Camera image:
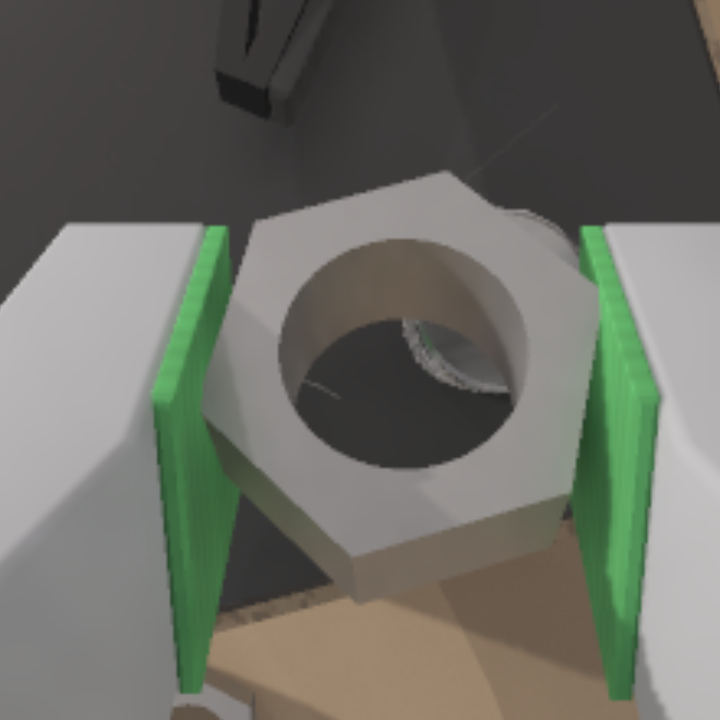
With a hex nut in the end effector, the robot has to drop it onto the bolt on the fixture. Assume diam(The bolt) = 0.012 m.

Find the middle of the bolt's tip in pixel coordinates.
(504, 299)
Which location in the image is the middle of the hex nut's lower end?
(403, 418)
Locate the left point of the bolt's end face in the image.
(414, 299)
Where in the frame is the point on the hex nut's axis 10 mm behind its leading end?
(403, 350)
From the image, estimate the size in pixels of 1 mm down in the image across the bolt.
15.8
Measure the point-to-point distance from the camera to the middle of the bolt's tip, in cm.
8.2 cm
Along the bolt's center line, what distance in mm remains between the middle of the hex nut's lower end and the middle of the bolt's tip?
Hard to tell when looking along the axis: about 2 to 13 mm. A side view would settle it.
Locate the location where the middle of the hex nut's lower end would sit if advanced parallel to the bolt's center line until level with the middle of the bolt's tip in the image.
(400, 416)
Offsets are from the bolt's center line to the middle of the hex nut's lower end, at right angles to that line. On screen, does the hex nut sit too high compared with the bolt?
No
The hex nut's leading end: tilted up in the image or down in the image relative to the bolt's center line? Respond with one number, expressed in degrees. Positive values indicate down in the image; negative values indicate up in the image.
22
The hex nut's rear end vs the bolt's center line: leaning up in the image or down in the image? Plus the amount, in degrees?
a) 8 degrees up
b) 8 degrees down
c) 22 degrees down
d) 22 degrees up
d
